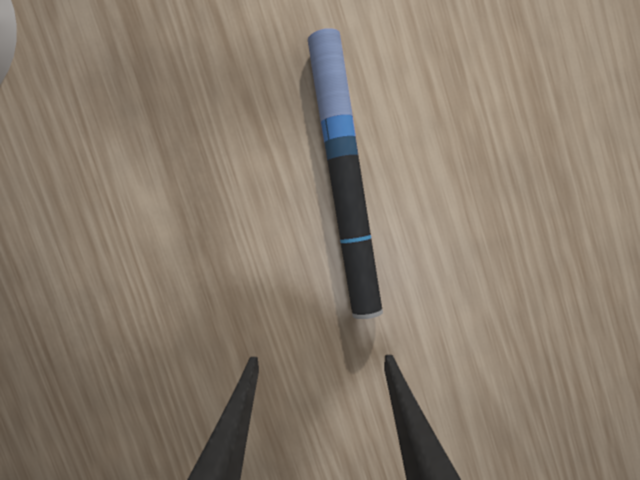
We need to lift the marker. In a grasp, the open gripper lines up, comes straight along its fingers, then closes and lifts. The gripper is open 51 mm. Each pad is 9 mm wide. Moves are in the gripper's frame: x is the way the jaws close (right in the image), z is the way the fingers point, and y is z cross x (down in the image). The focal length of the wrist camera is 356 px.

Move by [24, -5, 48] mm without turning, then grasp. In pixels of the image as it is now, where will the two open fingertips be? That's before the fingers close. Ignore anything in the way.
[318, 289] and [415, 288]

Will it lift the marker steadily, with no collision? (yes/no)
yes

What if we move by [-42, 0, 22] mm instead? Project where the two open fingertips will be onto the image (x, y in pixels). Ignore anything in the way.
[173, 330] and [284, 329]

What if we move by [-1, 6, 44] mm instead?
[269, 312] and [366, 311]

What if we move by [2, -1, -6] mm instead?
[260, 371] and [391, 369]

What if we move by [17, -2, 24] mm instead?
[301, 323] and [411, 322]
